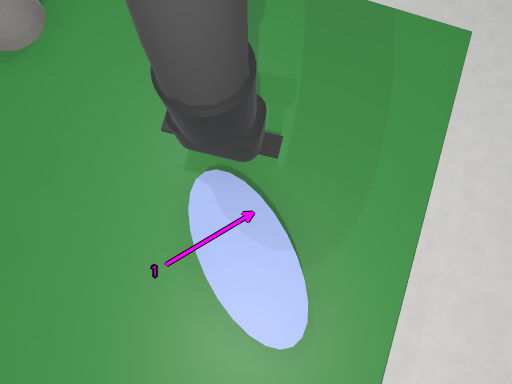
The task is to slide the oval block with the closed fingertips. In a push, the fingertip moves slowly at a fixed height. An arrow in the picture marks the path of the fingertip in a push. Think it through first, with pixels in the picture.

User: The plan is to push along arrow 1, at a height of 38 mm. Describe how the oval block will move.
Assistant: Center of mass: (247, 255)
Path: (166, 264) to (252, 213)
Looking along the push, its line passes 32 mm left of the center of mass.
Pushing on the left turns it clockwise.
Answer: It slides, and turns clockwise by about 40° (seen from above).
